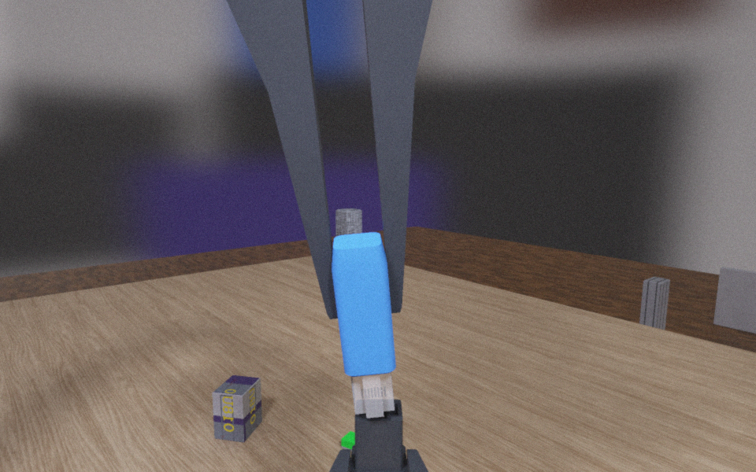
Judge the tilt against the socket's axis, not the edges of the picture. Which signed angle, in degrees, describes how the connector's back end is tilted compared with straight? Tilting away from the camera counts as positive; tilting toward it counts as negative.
-11°
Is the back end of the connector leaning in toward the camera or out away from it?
toward
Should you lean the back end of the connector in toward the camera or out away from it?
away
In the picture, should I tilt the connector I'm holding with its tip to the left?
Yes
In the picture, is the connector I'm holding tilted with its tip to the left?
No
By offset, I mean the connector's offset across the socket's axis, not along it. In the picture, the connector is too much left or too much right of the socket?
Too much left
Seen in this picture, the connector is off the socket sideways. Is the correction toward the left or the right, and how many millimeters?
Toward the right, 1.2 mm
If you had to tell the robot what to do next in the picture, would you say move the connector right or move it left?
I'd say move it right.
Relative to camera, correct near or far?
Far
